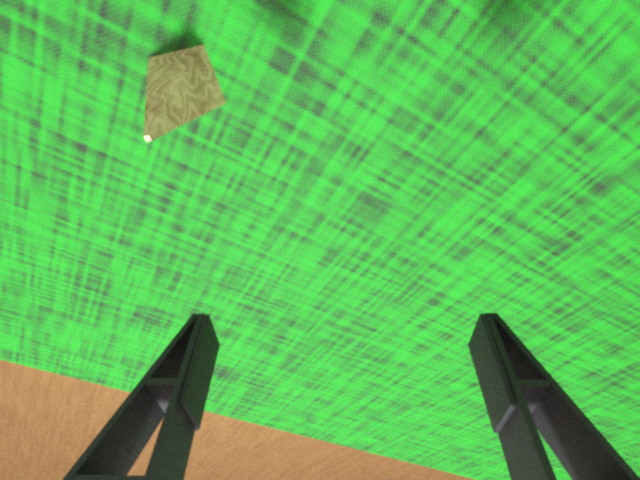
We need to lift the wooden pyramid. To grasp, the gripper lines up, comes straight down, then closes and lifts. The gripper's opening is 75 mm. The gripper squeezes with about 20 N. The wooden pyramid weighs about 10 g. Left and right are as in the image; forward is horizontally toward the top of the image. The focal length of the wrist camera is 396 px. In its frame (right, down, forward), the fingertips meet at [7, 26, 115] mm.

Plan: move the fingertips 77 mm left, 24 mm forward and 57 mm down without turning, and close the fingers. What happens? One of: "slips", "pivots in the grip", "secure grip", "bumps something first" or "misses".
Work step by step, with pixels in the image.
Open fingertips: [27, 154] and [231, 150]
Their height above the table: 69 mm
Way in: clear.
Between the pads: nothing. They close 11 mm short of it.
Answer: misses
